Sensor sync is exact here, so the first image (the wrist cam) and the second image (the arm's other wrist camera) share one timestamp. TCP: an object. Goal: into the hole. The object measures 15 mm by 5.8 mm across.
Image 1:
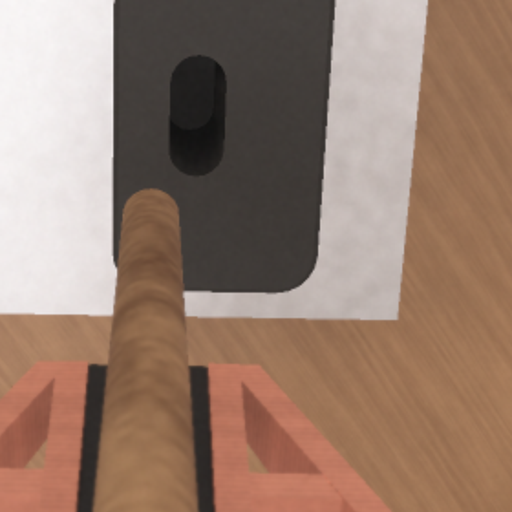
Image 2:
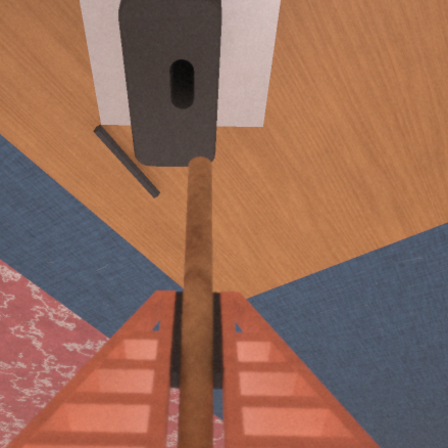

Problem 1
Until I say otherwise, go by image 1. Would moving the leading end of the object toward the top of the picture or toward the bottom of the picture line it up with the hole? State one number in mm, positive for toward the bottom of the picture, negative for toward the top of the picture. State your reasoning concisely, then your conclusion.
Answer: Tip at [150, 259], hole at [197, 116]
Gap along the axis ≈ 53.4 mm
Pushed straight in, it lands at [151, 154]
Its miss has a component of 37.8 px toward the bottom of the picture
Scale that way ≈ 7.01 px/mm
Offset = 37.8 / 7.01 = 5.4 mm
So: -5.4
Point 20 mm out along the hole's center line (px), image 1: [202, 144]
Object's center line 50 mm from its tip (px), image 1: [146, 464]
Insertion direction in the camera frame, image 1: [0.02, -0.38, 0.93]
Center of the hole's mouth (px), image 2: [182, 85]
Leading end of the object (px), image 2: [199, 181]
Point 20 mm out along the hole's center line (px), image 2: [179, 121]
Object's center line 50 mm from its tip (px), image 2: [196, 355]
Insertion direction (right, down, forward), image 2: [0.02, -0.81, 0.58]
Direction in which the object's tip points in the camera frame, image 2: [0.02, -0.81, 0.58]
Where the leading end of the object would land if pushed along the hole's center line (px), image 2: [201, 69]
